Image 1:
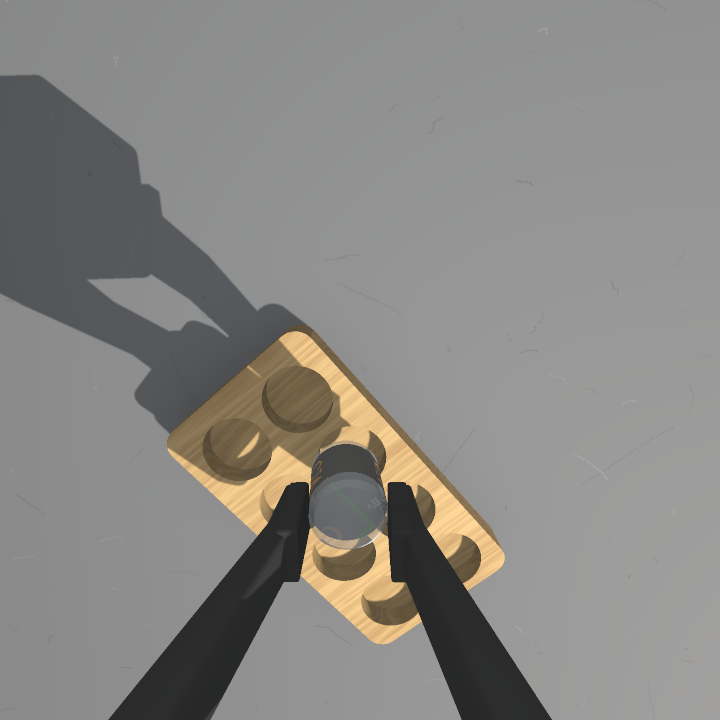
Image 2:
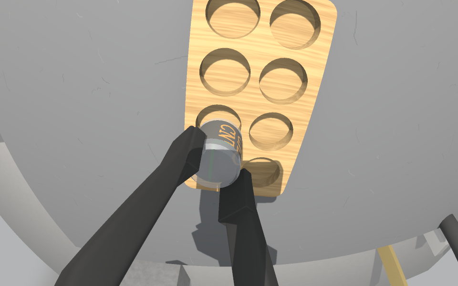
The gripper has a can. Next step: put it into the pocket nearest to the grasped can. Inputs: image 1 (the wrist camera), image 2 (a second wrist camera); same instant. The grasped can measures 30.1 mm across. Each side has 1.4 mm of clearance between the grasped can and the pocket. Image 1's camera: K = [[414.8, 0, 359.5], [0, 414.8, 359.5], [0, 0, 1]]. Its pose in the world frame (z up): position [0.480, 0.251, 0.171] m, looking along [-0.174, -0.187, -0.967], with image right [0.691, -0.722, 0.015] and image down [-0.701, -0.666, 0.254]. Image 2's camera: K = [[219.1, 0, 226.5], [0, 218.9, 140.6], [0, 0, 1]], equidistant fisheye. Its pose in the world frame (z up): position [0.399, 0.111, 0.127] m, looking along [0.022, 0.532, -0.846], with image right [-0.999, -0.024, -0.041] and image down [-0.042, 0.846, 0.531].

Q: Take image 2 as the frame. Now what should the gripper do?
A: Swing the can's back end 3° to the right and 2° away from the viewer, pivoting on its leading end. Shift the can 2.2 mm to the left and 2.4 mm toward the viewer. Then slide it straight in.
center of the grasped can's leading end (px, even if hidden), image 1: (344, 468)
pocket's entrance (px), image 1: (352, 457)
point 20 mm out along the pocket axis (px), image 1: (352, 480)
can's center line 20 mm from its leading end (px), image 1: (347, 493)
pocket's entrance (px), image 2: (218, 125)
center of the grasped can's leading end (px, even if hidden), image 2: (219, 137)
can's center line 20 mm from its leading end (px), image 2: (216, 153)
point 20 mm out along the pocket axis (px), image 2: (215, 140)
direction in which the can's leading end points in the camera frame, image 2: [0.09, -0.49, 0.87]
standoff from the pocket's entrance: 11.3 mm
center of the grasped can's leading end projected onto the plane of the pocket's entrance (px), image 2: (220, 129)
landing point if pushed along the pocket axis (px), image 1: (345, 457)
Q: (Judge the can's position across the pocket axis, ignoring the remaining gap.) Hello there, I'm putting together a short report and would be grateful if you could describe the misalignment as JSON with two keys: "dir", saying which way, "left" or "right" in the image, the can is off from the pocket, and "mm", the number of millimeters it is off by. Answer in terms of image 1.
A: {"dir": "left", "mm": 3.3}
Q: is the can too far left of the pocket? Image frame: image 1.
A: yes
